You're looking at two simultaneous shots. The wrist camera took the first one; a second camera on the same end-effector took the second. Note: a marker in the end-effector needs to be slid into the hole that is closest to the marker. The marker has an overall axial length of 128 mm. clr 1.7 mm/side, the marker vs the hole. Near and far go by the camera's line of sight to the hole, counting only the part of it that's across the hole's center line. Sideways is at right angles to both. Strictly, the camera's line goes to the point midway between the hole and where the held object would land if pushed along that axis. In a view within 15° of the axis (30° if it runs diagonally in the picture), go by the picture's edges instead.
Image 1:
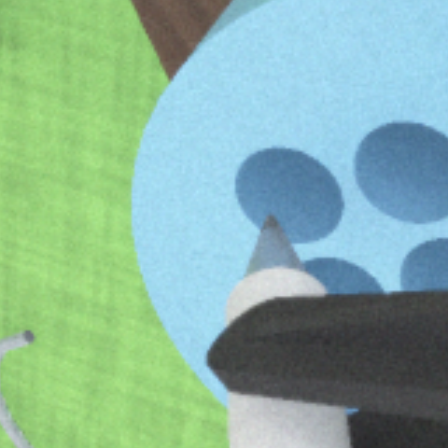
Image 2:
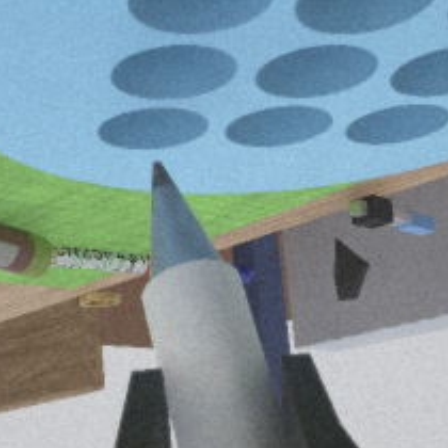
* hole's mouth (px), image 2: (153, 129)
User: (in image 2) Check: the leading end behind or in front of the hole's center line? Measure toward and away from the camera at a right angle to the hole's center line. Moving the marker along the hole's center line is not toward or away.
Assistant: behind
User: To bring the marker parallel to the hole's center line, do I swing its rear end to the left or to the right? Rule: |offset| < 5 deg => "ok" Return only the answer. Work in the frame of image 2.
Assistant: left
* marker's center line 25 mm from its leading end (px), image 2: (188, 280)
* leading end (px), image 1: (270, 218)
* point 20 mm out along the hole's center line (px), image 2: (163, 239)
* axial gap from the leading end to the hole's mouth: 6 mm
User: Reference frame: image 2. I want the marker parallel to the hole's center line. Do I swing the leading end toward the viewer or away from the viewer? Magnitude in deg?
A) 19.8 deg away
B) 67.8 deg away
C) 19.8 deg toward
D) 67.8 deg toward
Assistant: C
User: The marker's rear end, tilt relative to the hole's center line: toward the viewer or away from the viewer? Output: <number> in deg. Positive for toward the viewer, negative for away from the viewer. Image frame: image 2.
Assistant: 19.8
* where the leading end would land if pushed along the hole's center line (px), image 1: (281, 200)
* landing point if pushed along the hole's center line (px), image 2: (154, 133)
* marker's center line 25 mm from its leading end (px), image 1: (277, 305)
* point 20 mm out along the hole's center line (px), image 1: (250, 265)
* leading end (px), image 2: (156, 163)
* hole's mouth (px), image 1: (288, 196)
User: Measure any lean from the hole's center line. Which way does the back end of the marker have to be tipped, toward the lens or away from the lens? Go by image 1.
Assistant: Away from the lens
